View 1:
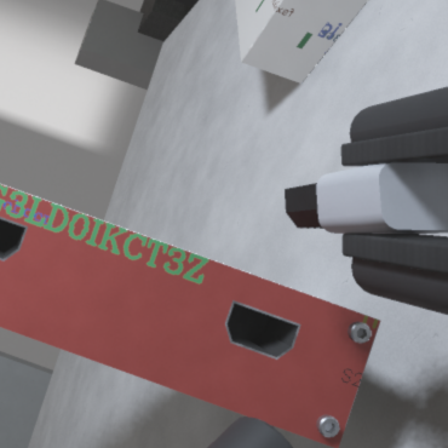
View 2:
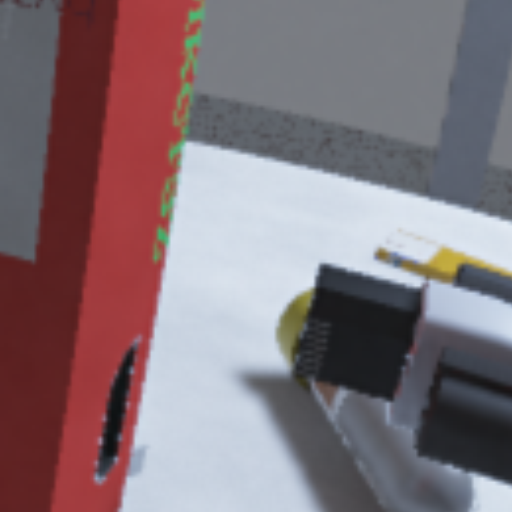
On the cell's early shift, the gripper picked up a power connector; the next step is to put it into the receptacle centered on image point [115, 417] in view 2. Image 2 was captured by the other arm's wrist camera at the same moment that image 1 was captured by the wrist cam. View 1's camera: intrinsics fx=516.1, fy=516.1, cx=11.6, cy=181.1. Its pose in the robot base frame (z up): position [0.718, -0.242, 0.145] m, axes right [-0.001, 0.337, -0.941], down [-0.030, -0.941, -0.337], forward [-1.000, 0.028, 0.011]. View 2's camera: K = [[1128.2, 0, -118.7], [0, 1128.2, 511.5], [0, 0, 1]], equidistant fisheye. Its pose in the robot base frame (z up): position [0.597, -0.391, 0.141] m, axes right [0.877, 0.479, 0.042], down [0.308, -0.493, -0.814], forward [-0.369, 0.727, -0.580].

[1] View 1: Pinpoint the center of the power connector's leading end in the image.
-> [321, 208]
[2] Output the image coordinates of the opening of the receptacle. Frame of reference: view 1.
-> [260, 331]
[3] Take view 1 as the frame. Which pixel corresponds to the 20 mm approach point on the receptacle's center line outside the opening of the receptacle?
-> [297, 351]
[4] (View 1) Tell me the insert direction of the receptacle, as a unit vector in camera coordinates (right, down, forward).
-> [0.00, 0.03, 1.00]
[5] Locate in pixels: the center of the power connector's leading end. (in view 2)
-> [304, 325]
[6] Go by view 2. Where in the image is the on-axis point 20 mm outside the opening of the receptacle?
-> [248, 459]
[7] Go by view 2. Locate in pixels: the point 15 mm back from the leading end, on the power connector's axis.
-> [391, 348]
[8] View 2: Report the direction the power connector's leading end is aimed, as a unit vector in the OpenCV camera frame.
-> [-0.92, -0.26, 0.29]
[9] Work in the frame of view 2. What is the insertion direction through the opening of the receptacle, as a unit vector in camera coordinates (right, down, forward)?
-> [-0.88, -0.31, 0.37]
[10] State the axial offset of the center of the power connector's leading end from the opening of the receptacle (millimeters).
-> 20.2
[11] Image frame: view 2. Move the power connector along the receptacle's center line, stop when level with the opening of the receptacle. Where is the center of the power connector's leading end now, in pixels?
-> [188, 291]
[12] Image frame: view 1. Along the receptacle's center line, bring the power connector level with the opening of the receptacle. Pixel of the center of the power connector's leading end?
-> [280, 207]
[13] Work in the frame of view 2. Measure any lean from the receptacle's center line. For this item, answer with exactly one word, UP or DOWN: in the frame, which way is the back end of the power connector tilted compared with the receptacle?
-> UP
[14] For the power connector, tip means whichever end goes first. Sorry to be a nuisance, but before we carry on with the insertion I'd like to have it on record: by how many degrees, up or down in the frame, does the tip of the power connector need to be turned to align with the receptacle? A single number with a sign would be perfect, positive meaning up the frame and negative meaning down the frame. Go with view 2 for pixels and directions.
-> +2°
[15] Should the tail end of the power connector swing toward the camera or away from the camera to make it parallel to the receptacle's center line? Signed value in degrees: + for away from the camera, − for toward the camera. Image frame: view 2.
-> -5
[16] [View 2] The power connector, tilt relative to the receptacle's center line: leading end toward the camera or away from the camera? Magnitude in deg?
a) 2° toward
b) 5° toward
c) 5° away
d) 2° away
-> b
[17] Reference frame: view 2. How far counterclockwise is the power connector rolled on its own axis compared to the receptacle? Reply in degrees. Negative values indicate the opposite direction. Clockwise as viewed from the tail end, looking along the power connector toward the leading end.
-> 19
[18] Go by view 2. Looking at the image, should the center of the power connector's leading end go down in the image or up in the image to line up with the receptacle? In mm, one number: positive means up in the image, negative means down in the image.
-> -21.7
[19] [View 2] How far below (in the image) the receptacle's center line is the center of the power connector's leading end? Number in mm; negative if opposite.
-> -21.7
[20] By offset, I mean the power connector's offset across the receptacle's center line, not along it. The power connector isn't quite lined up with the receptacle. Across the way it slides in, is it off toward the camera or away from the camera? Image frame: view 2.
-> away
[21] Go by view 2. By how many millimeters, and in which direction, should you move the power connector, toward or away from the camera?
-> 30.5 mm toward the camera
